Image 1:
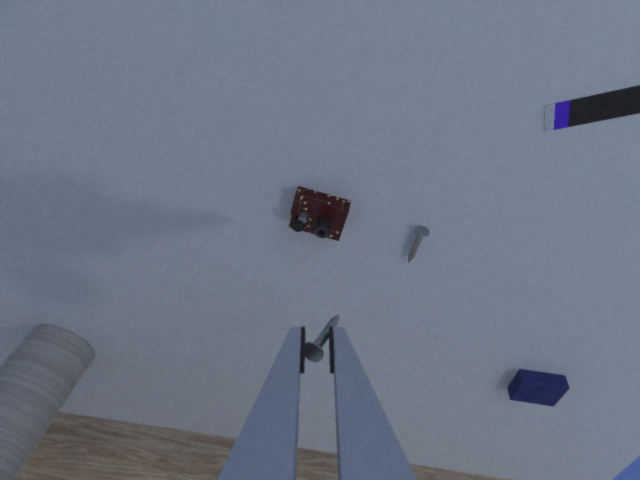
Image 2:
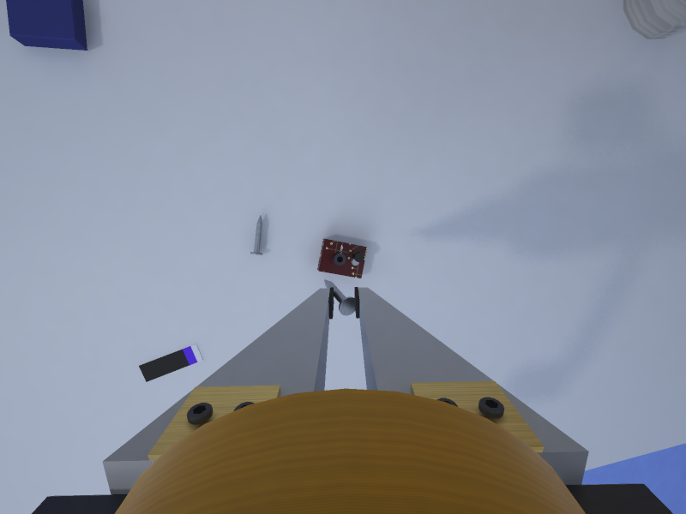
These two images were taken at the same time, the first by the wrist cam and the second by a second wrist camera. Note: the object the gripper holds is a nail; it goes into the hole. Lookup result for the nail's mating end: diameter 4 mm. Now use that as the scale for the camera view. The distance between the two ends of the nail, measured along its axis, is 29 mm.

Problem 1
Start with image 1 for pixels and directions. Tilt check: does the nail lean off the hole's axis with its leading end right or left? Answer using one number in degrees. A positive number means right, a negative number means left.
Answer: 17.0
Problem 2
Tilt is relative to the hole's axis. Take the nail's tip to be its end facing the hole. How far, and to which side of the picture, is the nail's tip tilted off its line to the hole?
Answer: 17.0° to the right
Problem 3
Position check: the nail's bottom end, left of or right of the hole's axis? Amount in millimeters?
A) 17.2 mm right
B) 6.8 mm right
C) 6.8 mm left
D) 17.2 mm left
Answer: A
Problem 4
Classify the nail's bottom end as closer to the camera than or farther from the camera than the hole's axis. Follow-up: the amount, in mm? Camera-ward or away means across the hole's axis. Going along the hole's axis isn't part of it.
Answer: Closer, 6.7 mm
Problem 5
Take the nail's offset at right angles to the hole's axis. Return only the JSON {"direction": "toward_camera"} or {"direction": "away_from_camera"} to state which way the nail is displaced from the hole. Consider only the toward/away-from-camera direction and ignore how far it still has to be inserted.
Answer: {"direction": "toward_camera"}
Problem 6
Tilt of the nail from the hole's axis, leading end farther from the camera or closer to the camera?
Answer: Farther
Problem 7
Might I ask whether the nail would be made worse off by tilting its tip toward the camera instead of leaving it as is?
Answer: No
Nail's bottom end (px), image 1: [338, 314]
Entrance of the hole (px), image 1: [321, 232]
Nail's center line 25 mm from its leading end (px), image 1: [316, 347]
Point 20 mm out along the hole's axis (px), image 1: [315, 256]
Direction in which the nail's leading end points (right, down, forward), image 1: [0.41, -0.36, 0.84]
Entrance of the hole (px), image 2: [339, 259]
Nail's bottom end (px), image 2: [324, 279]
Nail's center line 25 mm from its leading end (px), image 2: [345, 303]
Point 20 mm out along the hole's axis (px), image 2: [344, 262]
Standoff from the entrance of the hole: 60.7 mm
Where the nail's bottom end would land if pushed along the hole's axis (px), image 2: [314, 266]
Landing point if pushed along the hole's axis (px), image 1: [352, 230]
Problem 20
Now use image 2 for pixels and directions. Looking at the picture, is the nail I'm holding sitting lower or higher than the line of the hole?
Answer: lower
